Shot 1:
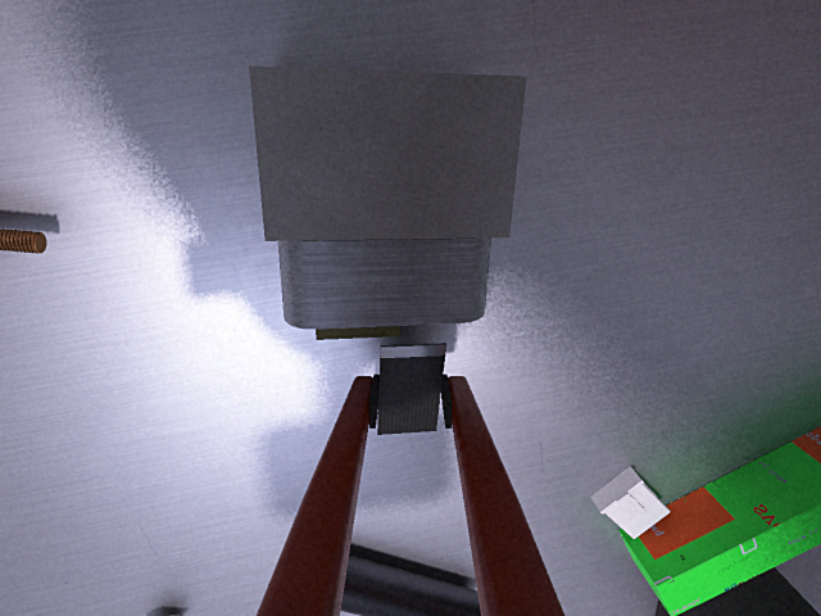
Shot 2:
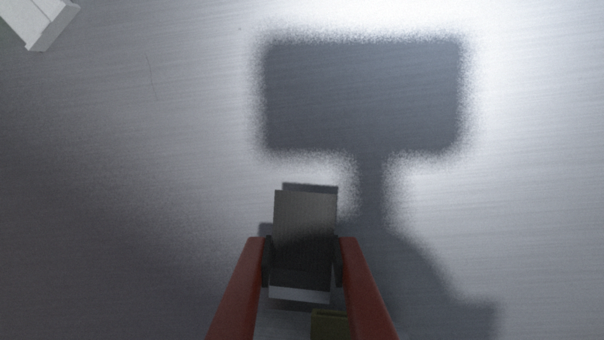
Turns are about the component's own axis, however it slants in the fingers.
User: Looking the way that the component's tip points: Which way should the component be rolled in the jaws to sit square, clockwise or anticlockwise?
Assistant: anticlockwise
